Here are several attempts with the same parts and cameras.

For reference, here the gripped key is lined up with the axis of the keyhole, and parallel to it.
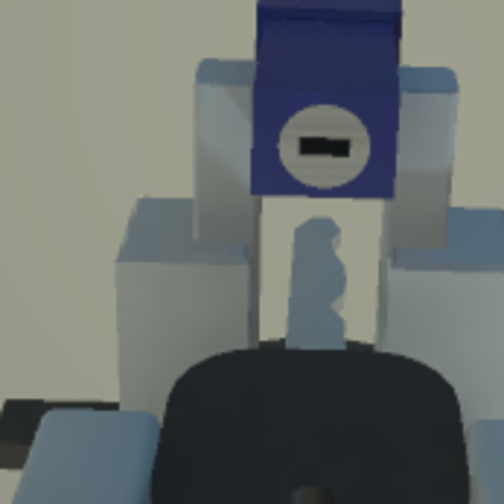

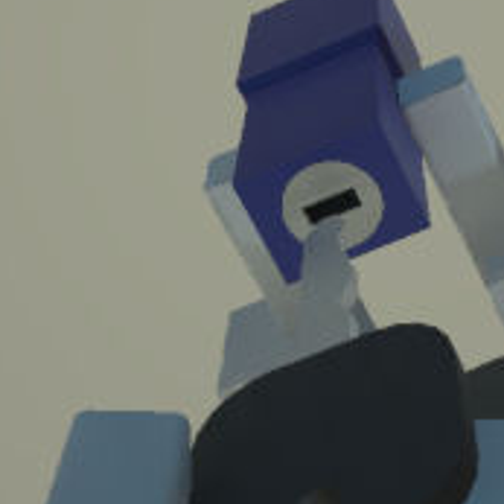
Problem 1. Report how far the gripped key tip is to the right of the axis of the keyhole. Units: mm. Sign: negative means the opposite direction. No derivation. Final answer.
0.0

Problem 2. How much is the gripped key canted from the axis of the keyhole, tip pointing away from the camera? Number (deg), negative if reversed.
0
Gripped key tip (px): (332, 224)
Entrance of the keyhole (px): (332, 206)
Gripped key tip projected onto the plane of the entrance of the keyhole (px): (332, 205)
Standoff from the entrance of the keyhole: 4.4 mm

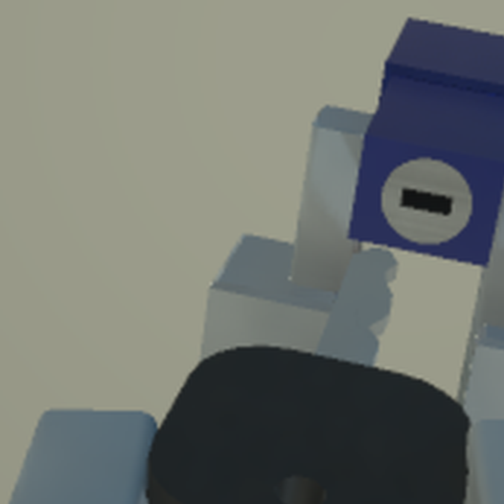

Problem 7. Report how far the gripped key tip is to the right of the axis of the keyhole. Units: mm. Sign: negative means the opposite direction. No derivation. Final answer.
-3.4

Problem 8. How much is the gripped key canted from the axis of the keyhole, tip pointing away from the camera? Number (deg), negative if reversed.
0
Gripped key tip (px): (381, 256)
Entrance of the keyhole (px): (426, 201)
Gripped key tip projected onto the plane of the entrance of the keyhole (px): (402, 192)
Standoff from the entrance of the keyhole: 20.1 mm

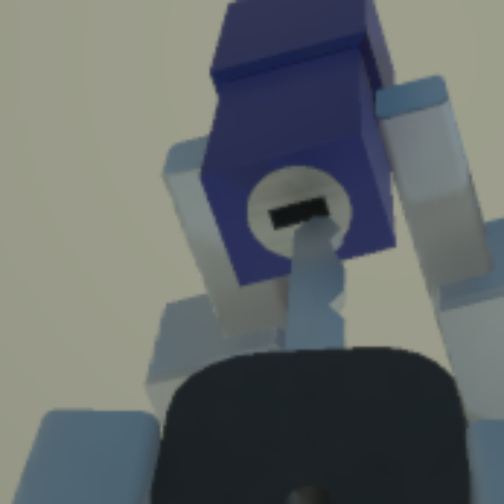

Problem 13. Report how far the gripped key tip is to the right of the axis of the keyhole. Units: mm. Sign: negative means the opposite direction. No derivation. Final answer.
2.7

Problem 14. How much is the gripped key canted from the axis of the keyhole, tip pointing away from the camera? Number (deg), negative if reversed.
0
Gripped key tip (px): (321, 224)
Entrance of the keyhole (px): (299, 212)
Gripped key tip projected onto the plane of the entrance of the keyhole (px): (321, 223)
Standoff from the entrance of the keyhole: 0.2 mm

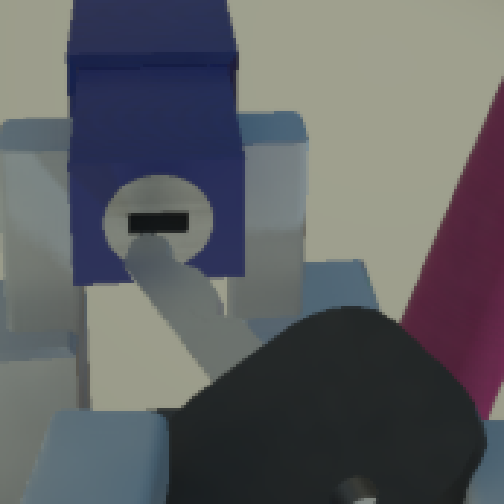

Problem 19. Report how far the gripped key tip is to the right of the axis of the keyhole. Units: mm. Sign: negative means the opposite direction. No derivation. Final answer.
-2.0
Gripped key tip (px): (141, 243)
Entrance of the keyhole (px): (158, 222)
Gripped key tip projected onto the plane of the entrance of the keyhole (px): (141, 237)
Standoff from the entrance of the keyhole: 1.4 mm

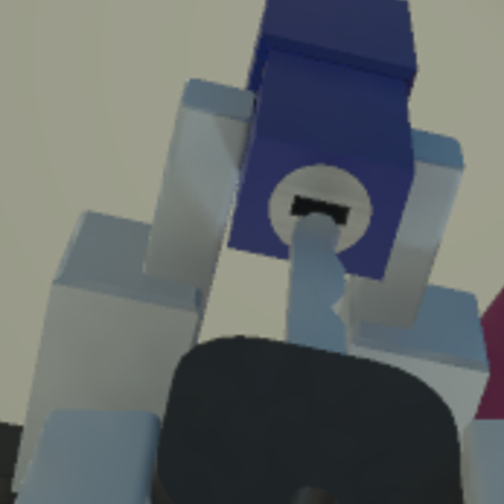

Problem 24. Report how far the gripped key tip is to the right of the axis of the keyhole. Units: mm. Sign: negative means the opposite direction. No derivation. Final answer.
0.0

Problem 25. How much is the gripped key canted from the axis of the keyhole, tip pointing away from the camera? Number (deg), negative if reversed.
0
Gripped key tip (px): (319, 221)
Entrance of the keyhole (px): (320, 210)
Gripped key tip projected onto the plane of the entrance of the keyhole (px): (320, 209)
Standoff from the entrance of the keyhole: 2.8 mm

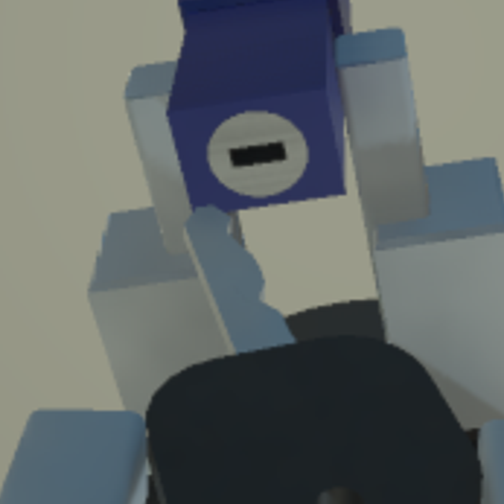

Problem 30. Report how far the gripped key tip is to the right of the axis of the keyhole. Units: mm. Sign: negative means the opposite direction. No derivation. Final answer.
-5.3

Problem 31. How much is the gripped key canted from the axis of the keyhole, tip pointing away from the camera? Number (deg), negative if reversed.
4
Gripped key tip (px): (204, 213)
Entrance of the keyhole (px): (257, 154)
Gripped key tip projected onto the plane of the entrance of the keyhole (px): (212, 160)
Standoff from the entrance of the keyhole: 11.4 mm

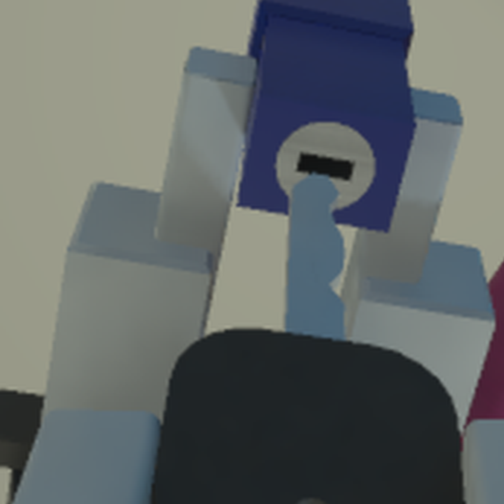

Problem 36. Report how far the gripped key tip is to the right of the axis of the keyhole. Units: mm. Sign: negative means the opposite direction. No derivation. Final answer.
-0.8

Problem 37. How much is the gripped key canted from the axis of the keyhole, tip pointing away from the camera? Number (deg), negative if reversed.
-8
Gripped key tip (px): (318, 181)
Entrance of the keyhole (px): (325, 166)
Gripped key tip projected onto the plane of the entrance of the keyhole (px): (318, 145)
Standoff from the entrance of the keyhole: 9.3 mm
